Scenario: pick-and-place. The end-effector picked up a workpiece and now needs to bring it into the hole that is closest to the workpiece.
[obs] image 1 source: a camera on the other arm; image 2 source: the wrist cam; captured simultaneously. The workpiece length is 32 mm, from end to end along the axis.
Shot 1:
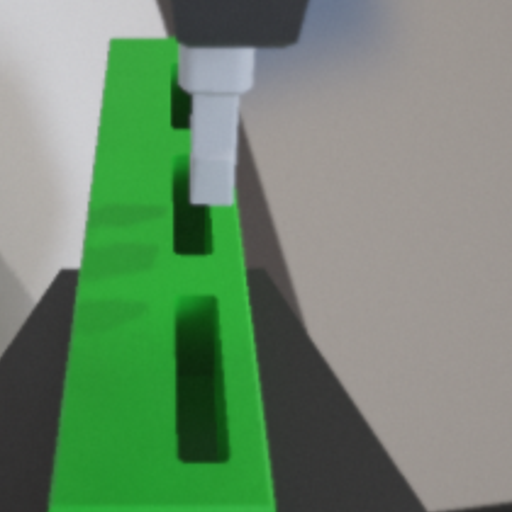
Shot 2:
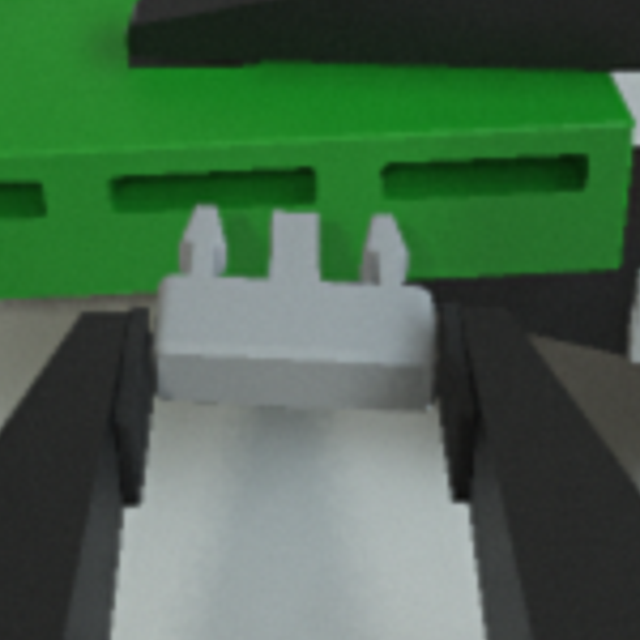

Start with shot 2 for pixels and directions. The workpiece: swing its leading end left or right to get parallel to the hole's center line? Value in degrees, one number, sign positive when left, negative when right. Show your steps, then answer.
Leading end at x=293, y=229
30 mm back along its center line: x=294, y=370
If it were straight, that would be at x=301, y=370
The difference has a component of 7.0 px left
At about 8.73 px/mm, that's 7.0 / 8.73 = 0.8 mm
Its rear end leans asin(0.8 / 30) = 2° that way, so its leading end points right
So: 2
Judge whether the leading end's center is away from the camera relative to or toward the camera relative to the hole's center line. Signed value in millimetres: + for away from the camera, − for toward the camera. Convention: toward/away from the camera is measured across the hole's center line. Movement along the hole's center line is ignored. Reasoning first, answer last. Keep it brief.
Shot 2: leading end at x=293, y=229, hole at x=213, y=190
Shot 1: leading end at x=215, y=155, hole at x=191, y=200
Let g be the gap along the axis, d the offset away from shot 2's camera, and s the offset to the right in shot 2
s ≈ 10.9 mm
In shot 2 it looks 4.7 mm out along the axis: 0.52 g + 0.86 d - 0.04 s = 4.7
In shot 1 it looks 6.7 mm out along the axis: 0.82 g - 0.57 s = 6.7
Solving: g = 15.7 mm, d = -3.5 mm
So: -3.5
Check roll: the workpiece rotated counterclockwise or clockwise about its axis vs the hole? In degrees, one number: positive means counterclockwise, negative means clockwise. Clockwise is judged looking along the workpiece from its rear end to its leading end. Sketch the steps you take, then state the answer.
Across its leading end, its midline runs from x=194, y=223 to x=391, y=234
Matched to the hole, that would run from x=194, y=232 to x=392, y=225
So it's rolled about 6° clockwise
So: -6
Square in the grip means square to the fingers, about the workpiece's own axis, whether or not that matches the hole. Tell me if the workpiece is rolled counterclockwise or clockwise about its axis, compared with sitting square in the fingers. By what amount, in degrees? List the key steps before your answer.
Across its leading end, its midline runs from x=194, y=223 to x=391, y=234
Square in the fingers, that would run from x=194, y=230 to x=392, y=227
So it's rolled about 4° clockwise
So: 4° clockwise
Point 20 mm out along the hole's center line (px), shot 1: x=193, y=94
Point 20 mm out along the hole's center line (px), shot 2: x=211, y=269
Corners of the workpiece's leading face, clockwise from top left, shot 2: x=194, y=205, x=393, y=216, x=389, y=251, x=193, y=241
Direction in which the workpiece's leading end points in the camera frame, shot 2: [-0.01, -0.56, 0.83]
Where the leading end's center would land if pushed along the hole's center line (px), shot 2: x=289, y=168
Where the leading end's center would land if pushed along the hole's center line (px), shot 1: x=212, y=240
